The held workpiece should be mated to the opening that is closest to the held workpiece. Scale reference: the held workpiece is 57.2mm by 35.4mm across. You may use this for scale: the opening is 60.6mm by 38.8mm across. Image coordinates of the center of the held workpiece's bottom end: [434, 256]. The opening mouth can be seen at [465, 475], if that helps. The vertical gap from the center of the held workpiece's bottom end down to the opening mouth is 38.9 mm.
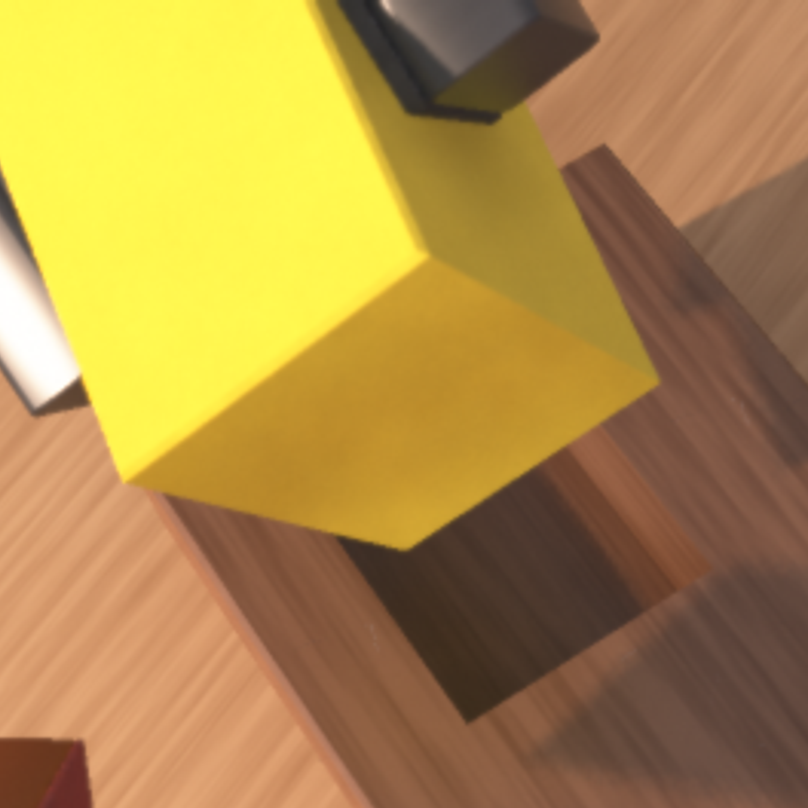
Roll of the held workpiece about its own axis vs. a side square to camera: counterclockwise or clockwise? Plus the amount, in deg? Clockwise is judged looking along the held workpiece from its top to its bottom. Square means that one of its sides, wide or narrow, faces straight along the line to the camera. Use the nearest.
Clockwise, 31.9°
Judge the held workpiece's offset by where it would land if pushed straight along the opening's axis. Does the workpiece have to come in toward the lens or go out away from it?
in
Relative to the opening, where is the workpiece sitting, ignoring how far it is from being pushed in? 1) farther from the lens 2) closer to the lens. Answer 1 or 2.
1
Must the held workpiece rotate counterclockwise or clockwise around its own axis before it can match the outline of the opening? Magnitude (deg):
Counterclockwise, 12.5°
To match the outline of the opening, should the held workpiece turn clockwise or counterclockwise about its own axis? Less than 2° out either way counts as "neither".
Counterclockwise
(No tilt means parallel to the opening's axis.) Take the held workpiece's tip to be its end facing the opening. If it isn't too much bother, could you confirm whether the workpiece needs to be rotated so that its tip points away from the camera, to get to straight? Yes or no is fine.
No
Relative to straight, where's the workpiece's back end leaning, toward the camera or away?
It's leaning toward the camera.
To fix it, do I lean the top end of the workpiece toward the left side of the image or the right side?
Right side
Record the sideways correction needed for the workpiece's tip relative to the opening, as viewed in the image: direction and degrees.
Left, 28.9°
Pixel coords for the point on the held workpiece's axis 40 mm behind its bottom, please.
[197, 125]
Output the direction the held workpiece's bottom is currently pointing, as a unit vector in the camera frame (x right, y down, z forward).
[0.43, 0.03, 0.90]
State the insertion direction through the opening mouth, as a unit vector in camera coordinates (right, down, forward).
[-0.01, 0.34, 0.94]
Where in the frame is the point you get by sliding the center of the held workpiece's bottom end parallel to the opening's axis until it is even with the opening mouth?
[462, 432]
